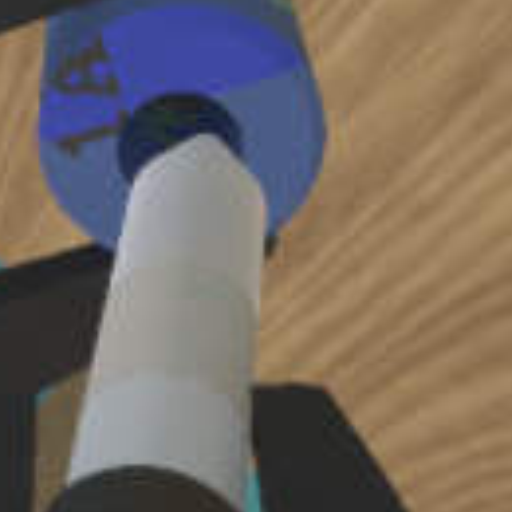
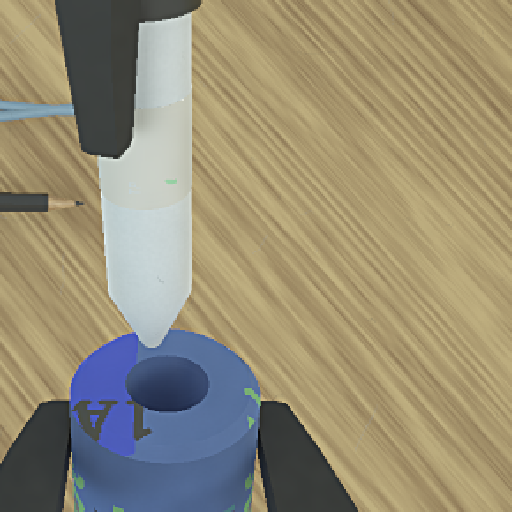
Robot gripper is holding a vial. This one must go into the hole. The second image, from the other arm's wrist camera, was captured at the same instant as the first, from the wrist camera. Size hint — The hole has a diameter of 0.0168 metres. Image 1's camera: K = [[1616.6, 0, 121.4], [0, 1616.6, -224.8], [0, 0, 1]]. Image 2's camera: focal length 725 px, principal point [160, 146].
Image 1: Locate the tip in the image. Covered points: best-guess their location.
[206, 147]

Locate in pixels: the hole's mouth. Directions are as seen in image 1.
[180, 149]

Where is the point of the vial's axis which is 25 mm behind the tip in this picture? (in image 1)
[190, 258]

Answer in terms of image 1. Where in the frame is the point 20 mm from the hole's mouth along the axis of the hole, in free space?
[189, 232]

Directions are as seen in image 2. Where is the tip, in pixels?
[152, 340]

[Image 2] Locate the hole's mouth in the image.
[167, 382]

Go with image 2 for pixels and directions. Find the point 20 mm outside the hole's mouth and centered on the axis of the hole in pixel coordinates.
[169, 297]

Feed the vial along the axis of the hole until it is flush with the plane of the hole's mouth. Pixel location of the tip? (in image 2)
[151, 369]

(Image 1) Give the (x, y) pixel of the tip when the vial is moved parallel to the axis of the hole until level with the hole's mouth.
[202, 120]

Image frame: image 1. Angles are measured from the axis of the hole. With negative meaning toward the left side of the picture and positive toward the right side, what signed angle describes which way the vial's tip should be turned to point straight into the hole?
-8°

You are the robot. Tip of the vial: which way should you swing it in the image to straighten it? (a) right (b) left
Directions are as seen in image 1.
b

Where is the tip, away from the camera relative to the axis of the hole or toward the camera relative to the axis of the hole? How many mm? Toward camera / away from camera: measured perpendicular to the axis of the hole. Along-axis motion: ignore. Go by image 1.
Toward, 3.8 mm

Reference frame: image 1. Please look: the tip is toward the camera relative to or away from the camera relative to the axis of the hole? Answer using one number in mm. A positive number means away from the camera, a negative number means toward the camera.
-3.8

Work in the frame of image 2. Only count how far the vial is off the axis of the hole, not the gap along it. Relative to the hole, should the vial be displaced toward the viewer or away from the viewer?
Toward the viewer

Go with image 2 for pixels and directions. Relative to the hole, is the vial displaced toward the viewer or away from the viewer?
Away from the viewer
